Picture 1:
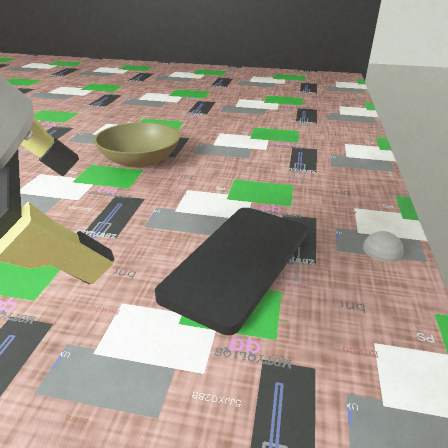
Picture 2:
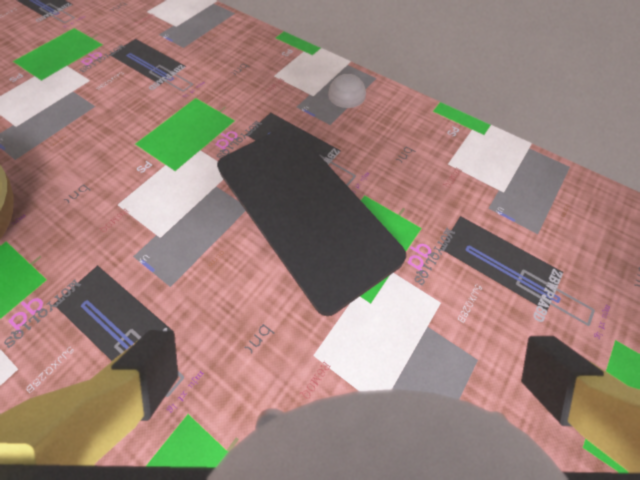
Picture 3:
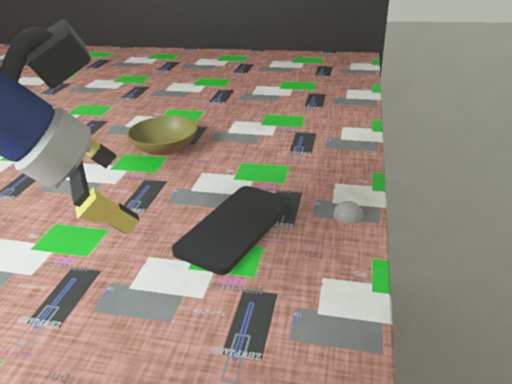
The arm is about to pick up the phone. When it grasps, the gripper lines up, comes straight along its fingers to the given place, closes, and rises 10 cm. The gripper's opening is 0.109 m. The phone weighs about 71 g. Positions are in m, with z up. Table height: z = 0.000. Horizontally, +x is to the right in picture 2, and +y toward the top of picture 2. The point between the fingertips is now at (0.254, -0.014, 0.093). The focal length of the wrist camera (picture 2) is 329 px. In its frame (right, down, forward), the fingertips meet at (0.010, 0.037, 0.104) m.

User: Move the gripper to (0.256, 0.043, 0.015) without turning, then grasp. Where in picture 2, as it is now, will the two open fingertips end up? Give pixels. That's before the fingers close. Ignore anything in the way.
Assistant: (248, 275) and (428, 278)

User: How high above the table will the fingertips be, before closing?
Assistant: 0.015 m

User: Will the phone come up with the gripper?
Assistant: No.

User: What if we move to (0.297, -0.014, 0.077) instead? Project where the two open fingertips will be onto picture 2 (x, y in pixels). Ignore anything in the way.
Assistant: (313, 361) and (615, 365)

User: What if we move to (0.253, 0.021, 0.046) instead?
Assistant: (226, 294) and (448, 297)

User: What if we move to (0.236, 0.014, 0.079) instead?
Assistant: (161, 285) and (437, 289)

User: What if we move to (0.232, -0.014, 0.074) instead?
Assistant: (137, 362) and (433, 366)

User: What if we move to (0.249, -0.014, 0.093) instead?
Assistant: (160, 354) and (506, 359)
